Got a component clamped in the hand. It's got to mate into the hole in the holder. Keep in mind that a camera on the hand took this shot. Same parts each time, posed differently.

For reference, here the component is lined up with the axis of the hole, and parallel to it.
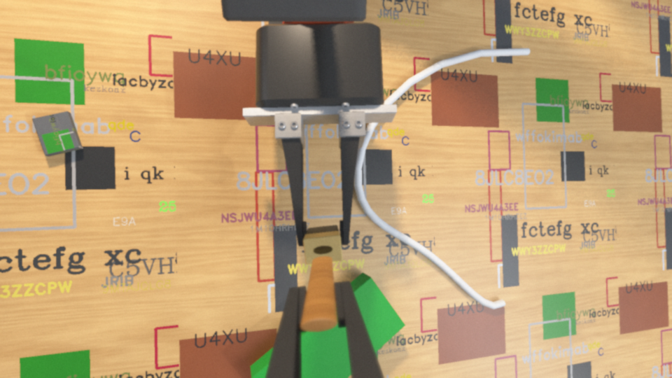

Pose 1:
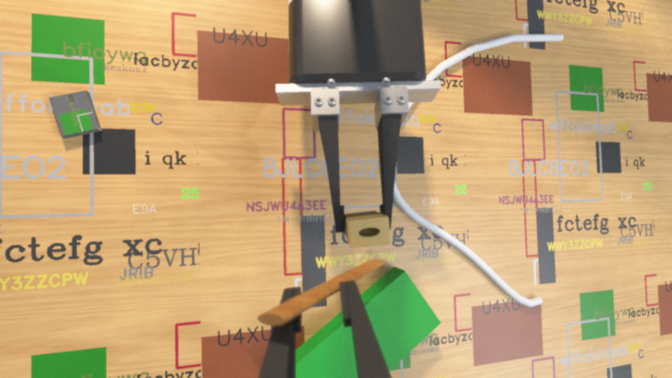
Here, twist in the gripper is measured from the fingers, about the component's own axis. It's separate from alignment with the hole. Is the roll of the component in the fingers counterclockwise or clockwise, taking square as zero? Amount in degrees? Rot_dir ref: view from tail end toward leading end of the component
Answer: Clockwise, 1°
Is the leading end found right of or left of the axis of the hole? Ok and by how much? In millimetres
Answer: Right, 1.3 mm
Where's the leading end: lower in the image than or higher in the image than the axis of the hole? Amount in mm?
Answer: Lower, 13.2 mm
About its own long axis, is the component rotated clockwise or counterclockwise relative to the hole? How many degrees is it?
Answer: 0°
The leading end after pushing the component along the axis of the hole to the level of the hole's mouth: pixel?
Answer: (372, 257)
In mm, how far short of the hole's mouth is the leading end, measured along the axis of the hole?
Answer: Hard to tell when looking along the axis: roughly 0 to 20 mm. A look from the side would settle it.

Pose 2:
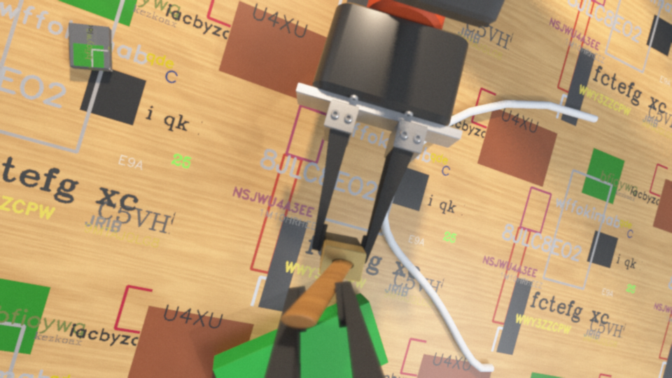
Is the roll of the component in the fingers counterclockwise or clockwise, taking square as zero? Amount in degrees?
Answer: Clockwise, 10°
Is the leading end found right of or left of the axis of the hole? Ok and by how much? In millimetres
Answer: Right, 0.1 mm
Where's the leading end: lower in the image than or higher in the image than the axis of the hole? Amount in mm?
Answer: Higher, 0.6 mm
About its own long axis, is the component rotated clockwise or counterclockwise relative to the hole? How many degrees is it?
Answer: Counterclockwise, 8°
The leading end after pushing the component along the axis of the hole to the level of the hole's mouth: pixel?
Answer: (343, 262)
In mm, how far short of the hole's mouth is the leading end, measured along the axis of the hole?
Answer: Hard to tell when looking along the axis: roughly 0 to 8 mm. A look from the side would settle it.
